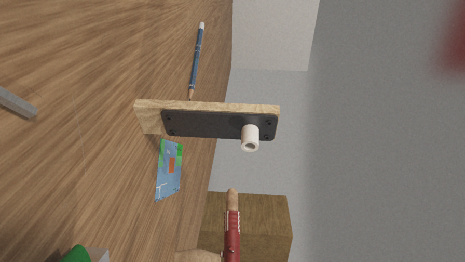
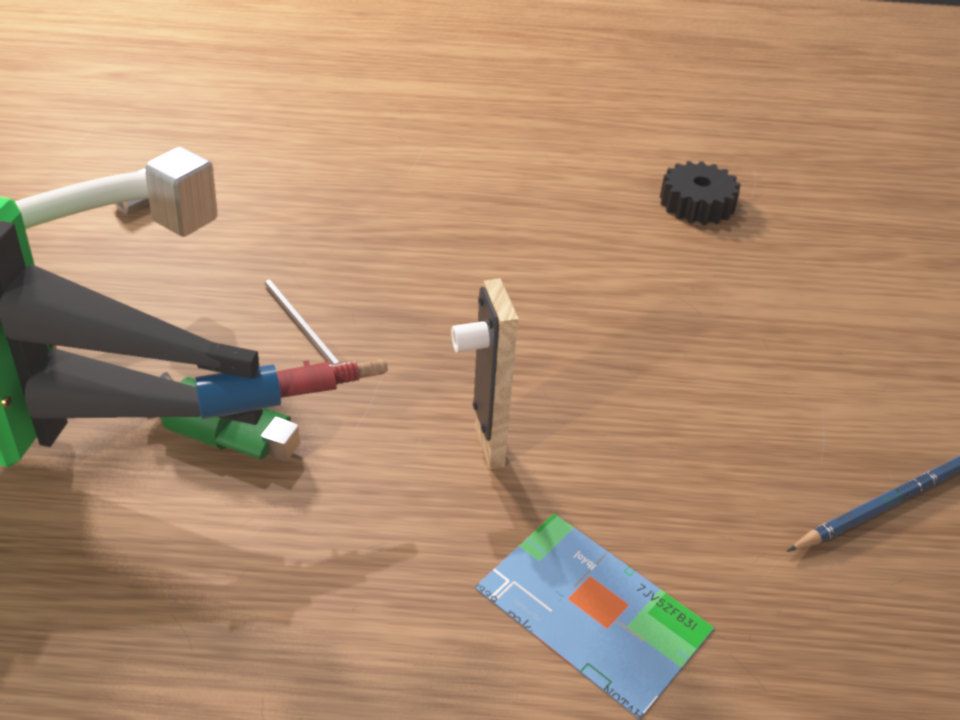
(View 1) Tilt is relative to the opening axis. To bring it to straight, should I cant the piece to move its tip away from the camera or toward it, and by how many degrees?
Tip away from the camera, 5°
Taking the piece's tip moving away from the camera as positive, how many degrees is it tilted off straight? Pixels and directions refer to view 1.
-5°
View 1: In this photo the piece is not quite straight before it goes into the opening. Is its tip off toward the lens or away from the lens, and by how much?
Toward the lens, 5°
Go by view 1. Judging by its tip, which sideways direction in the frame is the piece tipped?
Left
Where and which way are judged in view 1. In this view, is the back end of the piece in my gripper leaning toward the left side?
No
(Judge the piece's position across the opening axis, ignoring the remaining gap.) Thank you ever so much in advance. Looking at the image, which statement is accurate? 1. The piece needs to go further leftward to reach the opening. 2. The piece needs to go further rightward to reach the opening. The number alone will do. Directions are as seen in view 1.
2
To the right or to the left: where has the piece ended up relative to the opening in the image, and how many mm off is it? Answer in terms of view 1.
To the left, 9.3 mm
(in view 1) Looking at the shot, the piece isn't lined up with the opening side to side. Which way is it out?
Left
